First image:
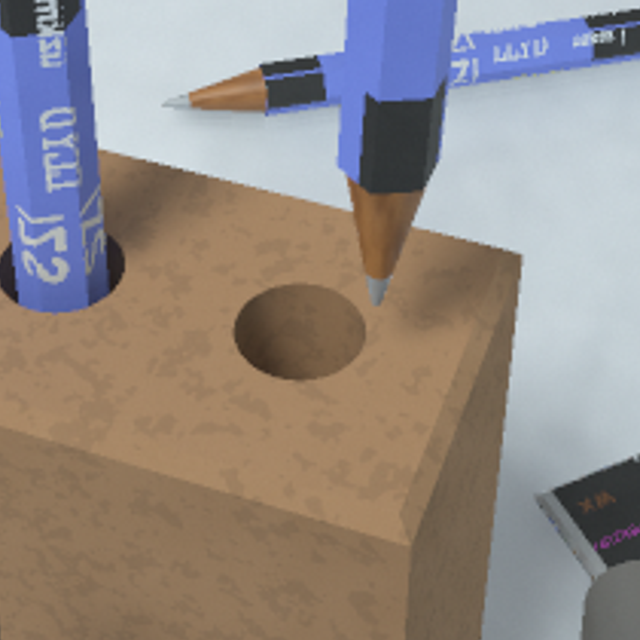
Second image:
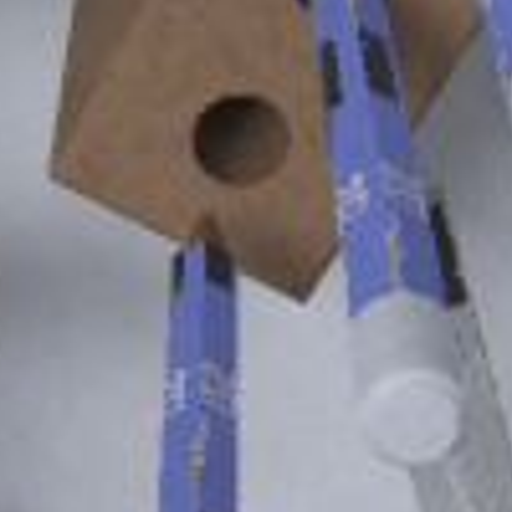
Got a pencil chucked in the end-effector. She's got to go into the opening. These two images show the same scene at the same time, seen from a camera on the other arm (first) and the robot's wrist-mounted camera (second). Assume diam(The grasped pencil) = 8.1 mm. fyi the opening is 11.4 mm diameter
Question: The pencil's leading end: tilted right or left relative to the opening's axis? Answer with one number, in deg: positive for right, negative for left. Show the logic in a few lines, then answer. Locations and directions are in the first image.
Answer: Leading end at (376, 302)
20 mm back along its center line: (392, 116)
If it were straight, that would be at (384, 114)
The difference has a component of 8.4 px right
At about 13.23 px/mm, that's 8.4 / 13.23 = 0.6 mm
Its tail end leans asin(0.6 / 20) = 2° that way, so its leading end points left
Final answer: -2
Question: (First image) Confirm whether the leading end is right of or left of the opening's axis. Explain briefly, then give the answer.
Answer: Leading end at (376, 302), opening at (299, 330)
Gap along the axis ≈ 6.4 mm
Pushed straight in, it lands at (373, 356)
Its miss has a component of 74.6 px right
Scale that way ≈ 11.75 px/mm
Offset = 74.6 / 11.75 = 6.3 mm
Final answer: Right
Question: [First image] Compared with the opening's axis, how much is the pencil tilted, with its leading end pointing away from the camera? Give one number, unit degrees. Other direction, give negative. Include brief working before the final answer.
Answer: Leading end at (376, 302)
20 mm back along its center line: (392, 116)
If it were straight, that would be at (384, 114)
The difference has a component of 1.4 px towards the camera
At about 8.47 px/mm, that's 1.4 / 8.47 = 0.2 mm
Its tail end leans asin(0.2 / 20) = 1° that way, so its leading end points away from the camera
Final answer: 1
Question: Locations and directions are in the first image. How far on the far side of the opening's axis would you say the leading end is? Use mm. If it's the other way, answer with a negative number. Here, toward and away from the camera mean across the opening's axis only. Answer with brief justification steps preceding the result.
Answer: The first image: leading end at (376, 302), opening at (299, 330)
The second image: leading end at (207, 210), opening at (240, 140)
Let g be the gap along the axis, d the offset away from the first image's camera, and s the offset to the right in the first image
s ≈ 6.3 mm
In the first image it looks 2.3 mm out along the axis: 0.69 g + 0.72 d - 0.02 s = 2.3
In the second image it looks -4.1 mm across the axis (right is positive): 0.97 d - 0.23 s = -4.1
Solving: g = 6.4 mm, d = -2.7 mm
Final answer: -2.7
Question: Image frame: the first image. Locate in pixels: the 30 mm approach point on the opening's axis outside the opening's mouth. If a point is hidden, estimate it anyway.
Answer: (301, 52)
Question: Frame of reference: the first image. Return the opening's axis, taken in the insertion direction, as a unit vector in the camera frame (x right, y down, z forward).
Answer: [-0.01, 0.78, 0.62]
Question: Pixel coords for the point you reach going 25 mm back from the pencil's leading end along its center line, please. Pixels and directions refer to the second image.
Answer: (203, 315)
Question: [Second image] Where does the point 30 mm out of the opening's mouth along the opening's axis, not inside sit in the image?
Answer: (245, 252)
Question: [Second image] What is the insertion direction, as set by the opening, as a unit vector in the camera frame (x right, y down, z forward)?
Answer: [0.00, -0.51, 0.86]
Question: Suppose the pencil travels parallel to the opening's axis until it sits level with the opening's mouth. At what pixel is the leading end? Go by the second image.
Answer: (207, 187)
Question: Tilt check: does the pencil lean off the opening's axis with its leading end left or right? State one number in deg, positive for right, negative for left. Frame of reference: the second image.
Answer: 1
